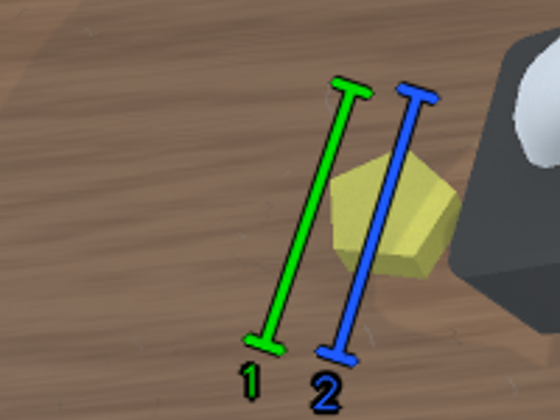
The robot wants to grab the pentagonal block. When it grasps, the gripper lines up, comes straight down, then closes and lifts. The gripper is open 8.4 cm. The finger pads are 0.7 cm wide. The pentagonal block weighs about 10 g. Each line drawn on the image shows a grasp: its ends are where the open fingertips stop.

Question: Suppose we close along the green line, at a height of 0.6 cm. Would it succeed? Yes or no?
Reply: No
